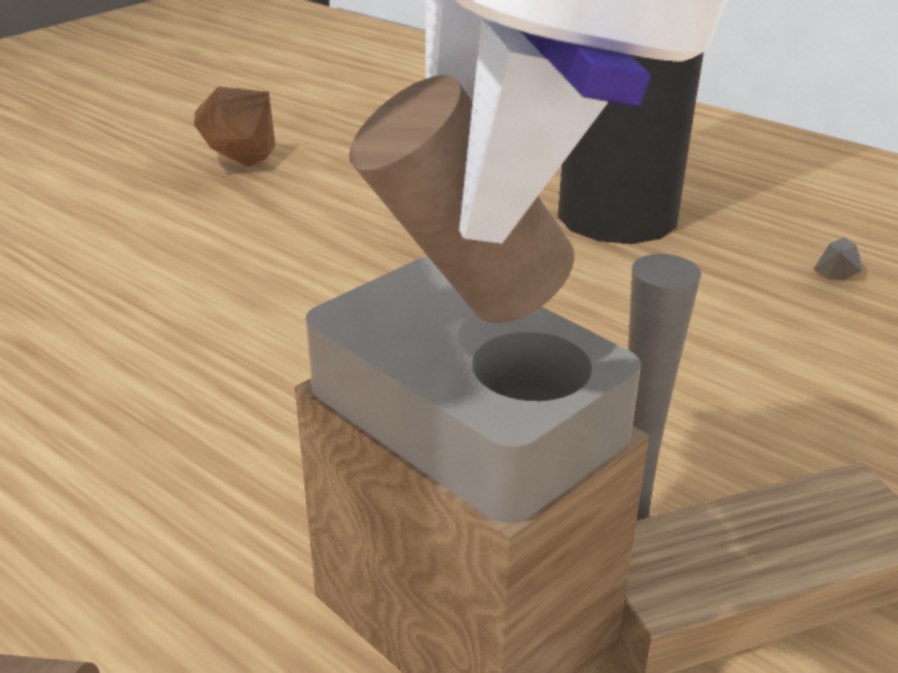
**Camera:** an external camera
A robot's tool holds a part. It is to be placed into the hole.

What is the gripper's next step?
Tilt the part's tail end 32 deg to the right and 13 deg further from the camera, pivoting on its tip. Move the part 3.7 mm to the right and 9.8 mm nearer to the camera. Then push it straight in.
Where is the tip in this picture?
(521, 277)
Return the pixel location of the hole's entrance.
(531, 364)
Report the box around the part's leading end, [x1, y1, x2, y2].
[471, 233, 574, 323]
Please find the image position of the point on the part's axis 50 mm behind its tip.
(406, 125)
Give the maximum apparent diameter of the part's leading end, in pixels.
119 px
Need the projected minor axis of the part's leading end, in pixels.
68 px
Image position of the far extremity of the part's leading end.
(518, 241)
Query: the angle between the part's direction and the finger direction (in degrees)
48 deg
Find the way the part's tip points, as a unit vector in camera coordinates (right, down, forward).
[0.54, 0.62, 0.57]
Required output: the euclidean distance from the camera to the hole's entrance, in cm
24.7 cm
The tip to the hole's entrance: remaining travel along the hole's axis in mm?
19.0 mm
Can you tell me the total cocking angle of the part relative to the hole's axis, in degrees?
34 deg
